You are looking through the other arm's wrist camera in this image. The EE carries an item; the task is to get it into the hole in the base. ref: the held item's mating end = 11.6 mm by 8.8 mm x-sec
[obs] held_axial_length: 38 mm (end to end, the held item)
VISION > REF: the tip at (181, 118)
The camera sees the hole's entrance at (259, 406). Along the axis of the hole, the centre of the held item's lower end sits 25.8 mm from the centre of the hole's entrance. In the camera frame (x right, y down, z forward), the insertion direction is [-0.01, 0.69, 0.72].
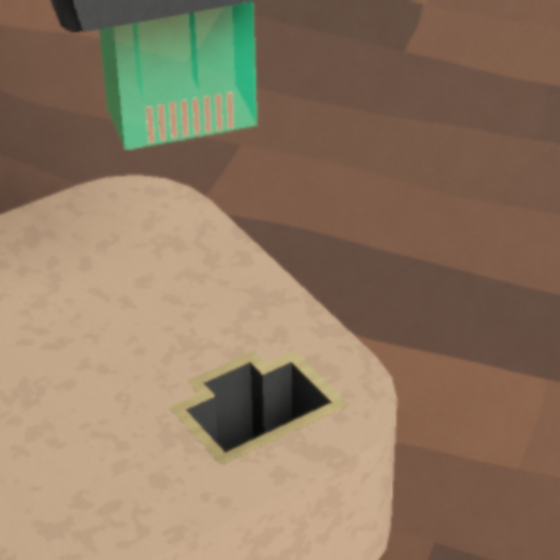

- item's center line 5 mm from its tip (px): (178, 68)
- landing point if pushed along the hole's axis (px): (196, 343)
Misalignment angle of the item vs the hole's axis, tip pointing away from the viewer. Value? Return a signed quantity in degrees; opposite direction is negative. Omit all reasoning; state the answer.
0
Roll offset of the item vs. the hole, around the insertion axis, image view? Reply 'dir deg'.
cw 16
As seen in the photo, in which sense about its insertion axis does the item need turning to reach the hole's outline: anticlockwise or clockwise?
anticlockwise
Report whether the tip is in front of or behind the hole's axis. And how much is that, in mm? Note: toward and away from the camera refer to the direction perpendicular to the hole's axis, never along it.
behind, 9.3 mm
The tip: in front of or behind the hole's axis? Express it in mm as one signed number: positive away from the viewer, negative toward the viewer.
9.3
